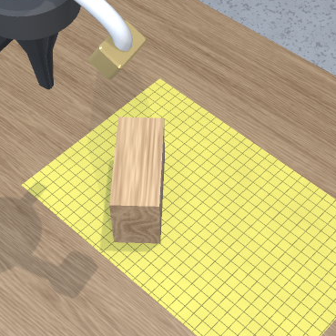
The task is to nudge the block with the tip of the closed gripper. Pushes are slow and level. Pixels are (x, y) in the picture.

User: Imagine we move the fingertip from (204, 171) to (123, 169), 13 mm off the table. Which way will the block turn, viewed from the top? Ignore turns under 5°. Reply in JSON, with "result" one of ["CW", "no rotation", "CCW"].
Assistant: {"result": "CCW"}
